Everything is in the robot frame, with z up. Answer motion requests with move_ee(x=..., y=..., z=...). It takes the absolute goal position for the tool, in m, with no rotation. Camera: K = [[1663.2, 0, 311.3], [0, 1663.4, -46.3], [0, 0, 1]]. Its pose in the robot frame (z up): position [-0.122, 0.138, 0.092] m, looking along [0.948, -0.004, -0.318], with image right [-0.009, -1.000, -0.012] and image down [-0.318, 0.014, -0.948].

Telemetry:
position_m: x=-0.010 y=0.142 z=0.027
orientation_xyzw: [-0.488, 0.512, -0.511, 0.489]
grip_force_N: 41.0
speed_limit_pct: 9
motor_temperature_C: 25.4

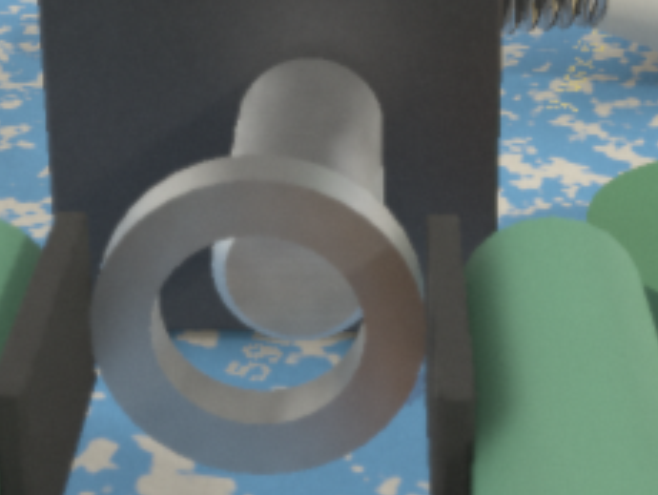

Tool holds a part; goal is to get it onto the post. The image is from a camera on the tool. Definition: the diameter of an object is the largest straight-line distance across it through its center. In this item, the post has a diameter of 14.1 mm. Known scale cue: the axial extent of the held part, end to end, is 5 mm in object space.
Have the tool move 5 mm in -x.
move_ee(x=-0.015, y=0.142, z=0.027)

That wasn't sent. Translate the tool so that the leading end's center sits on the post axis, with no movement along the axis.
move_ee(x=-0.010, y=0.140, z=0.026)

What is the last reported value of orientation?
[-0.488, 0.512, -0.511, 0.489]
